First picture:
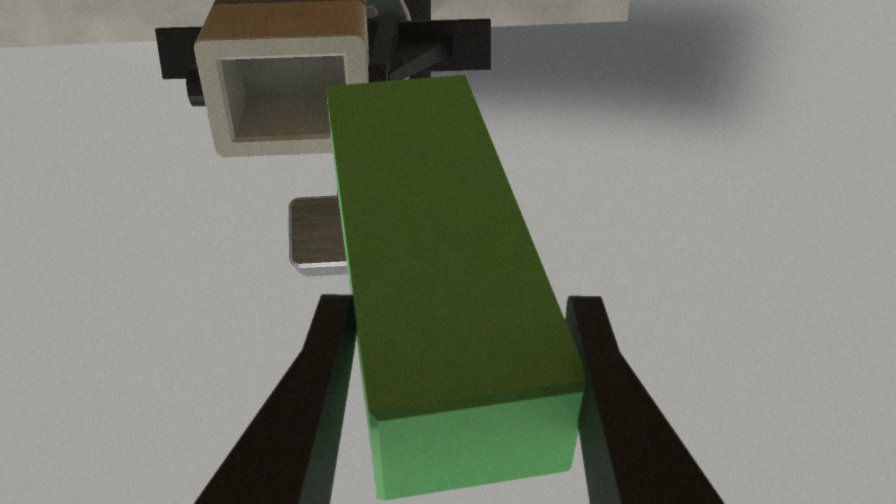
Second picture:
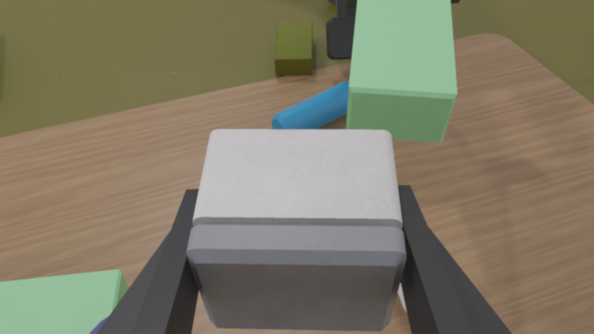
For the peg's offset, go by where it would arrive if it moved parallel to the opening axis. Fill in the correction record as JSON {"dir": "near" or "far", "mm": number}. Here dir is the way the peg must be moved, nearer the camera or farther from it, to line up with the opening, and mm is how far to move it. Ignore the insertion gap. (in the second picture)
{"dir": "near", "mm": 9.7}
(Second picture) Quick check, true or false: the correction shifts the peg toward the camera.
True
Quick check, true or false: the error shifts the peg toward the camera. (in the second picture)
False
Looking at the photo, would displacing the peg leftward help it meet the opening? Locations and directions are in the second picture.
Yes
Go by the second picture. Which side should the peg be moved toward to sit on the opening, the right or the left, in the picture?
left
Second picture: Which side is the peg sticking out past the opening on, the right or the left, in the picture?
right
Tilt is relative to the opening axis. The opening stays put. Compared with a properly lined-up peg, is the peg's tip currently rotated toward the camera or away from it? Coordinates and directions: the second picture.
The tip is rotated 4° away from the camera.
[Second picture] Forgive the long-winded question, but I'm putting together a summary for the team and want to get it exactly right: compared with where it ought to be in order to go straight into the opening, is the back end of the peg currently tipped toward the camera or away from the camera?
Toward
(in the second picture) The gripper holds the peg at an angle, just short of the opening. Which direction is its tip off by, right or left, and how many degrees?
Left, 6 degrees
